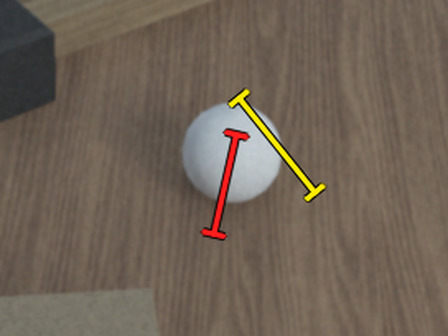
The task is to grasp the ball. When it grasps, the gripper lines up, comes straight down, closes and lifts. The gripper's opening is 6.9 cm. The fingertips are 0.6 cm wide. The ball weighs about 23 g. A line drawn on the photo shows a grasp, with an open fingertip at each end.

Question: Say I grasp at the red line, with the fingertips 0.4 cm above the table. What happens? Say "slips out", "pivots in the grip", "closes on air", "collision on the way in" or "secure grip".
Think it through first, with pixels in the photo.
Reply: Open fingertips: (213, 234) and (236, 134)
Way in: clear.
The fingers overlap it by 3.8 cm from their tips.
Width at the pads: 4.1 cm
Once gripped, the pads press on it head-on.
Weight: about 23 g
Center of mass: (231, 152), 0.2 cm horizontally from the middle of where it's gripped
The pads can hold that.
Answer: secure grip
